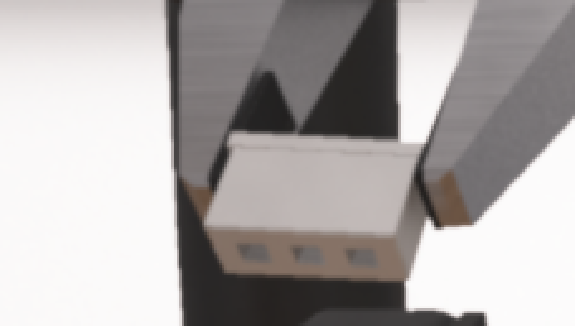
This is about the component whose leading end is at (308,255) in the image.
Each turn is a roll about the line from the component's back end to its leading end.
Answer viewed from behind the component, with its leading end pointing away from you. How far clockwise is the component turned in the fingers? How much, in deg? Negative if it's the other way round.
-6
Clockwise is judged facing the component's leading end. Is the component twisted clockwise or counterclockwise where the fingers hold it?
Clockwise
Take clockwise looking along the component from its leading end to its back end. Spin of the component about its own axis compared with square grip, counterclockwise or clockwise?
Clockwise
